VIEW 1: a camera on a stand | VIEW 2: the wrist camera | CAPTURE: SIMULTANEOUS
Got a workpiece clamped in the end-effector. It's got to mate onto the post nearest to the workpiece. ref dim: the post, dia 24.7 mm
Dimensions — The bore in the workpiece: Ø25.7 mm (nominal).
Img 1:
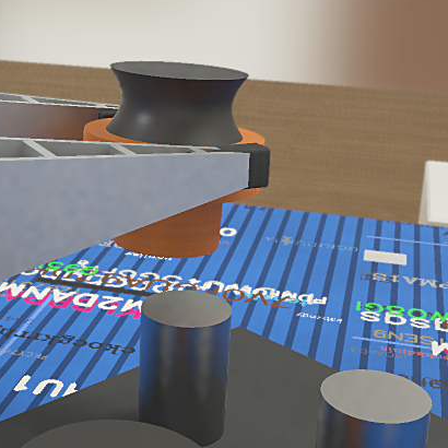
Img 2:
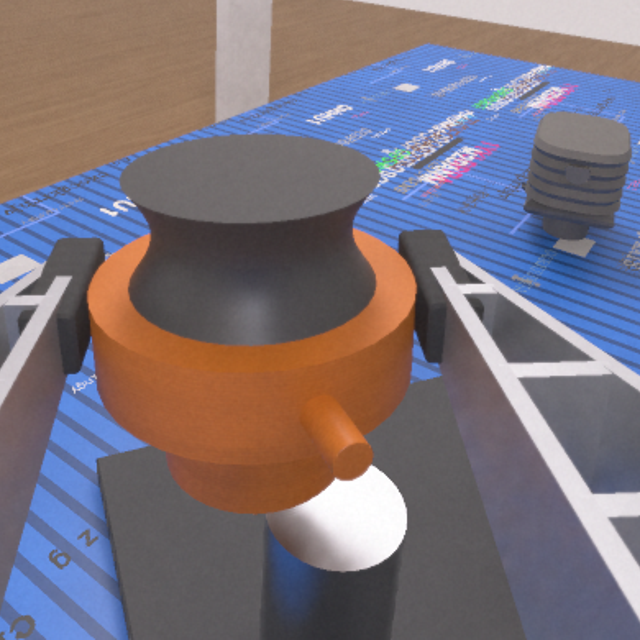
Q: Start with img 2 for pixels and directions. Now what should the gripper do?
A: Swing the workpiece's top 3° right and 3° to the near side, pivoting on its bottom. Move the workpiece 14 mm right and 2 mm to the far side. Then guide it straight on.
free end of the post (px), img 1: (186, 307)
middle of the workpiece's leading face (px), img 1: (165, 242)
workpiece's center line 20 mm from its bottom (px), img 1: (171, 172)
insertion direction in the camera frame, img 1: [-0.02, 0.95, 0.30]
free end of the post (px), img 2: (335, 507)
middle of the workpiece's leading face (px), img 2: (256, 445)
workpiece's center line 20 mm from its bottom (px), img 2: (254, 340)
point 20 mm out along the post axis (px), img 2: (343, 416)
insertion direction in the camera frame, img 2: [-0.04, 0.93, 0.37]
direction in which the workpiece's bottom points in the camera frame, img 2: [0.01, 0.95, 0.31]
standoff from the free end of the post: 14 mm
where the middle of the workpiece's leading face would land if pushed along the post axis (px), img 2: (254, 508)
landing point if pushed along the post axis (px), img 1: (163, 288)
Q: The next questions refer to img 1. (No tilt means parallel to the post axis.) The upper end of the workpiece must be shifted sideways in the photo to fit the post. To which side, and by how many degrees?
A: Left, 2°
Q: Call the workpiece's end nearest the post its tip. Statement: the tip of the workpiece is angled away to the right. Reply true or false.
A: false
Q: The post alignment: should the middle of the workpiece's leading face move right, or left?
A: right
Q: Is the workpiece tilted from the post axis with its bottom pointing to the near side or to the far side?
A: near side
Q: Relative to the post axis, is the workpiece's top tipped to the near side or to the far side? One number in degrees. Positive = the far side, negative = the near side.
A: 4
